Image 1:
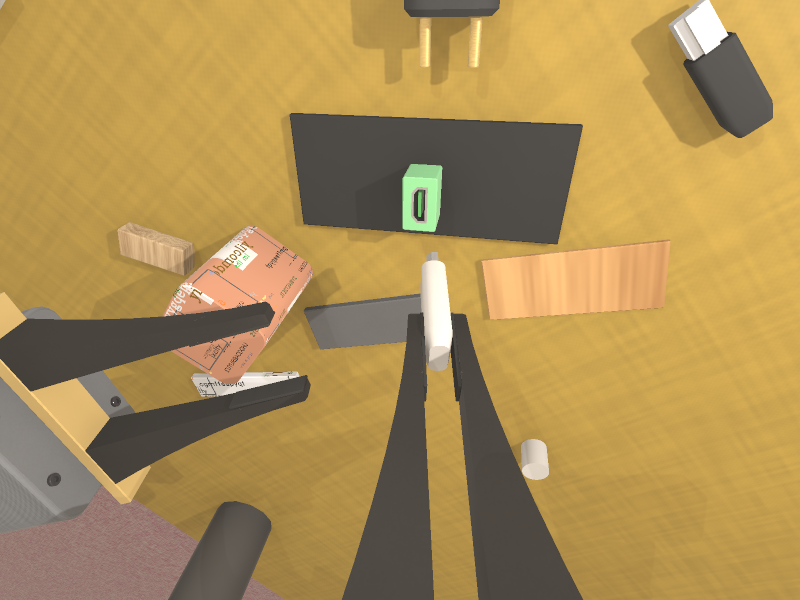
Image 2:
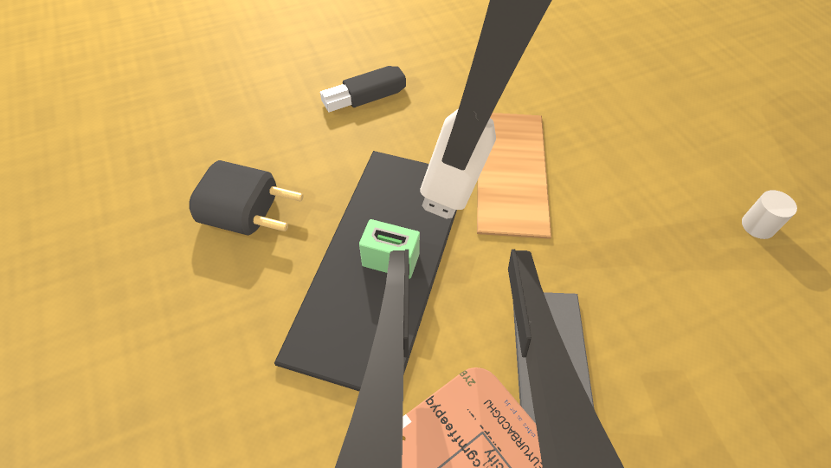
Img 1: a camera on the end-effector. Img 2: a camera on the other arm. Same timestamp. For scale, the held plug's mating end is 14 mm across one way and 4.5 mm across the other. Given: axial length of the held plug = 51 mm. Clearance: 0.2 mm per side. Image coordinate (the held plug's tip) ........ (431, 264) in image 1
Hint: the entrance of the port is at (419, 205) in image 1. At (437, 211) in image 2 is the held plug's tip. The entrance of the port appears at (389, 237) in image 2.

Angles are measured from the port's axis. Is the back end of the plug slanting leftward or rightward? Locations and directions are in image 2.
It slants rightward.
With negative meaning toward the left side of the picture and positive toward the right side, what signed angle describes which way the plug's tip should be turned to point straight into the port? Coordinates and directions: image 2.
+13°
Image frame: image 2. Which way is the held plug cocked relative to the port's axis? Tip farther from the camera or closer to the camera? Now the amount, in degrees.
Closer, 7°
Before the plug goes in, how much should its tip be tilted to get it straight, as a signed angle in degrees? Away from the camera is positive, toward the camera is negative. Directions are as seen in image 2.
+7°
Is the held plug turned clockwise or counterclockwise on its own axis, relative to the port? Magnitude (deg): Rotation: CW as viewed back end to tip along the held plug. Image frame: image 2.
Clockwise, 1°
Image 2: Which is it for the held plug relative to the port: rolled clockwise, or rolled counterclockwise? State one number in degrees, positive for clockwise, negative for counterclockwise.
1
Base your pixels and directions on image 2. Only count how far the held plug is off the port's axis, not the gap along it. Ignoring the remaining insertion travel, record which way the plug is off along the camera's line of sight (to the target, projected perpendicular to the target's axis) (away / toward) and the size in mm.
Away, 2.5 mm
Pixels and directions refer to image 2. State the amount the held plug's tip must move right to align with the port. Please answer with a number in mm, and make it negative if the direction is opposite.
-20.8
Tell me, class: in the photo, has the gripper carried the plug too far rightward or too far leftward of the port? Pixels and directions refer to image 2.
It has carried it too far rightward.
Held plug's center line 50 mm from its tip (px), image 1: (438, 357)
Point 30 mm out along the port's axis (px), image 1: (407, 234)
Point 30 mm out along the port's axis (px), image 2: (387, 196)
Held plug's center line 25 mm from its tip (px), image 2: (454, 169)
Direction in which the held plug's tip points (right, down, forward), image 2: [-0.24, 0.64, 0.73]
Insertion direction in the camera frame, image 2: [-0.01, 0.56, 0.83]
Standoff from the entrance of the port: 17.0 mm
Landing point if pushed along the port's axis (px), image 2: (435, 233)
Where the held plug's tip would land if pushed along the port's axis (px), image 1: (436, 246)
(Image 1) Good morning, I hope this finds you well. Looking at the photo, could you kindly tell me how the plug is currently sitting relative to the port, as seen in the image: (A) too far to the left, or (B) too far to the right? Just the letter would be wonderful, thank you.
B
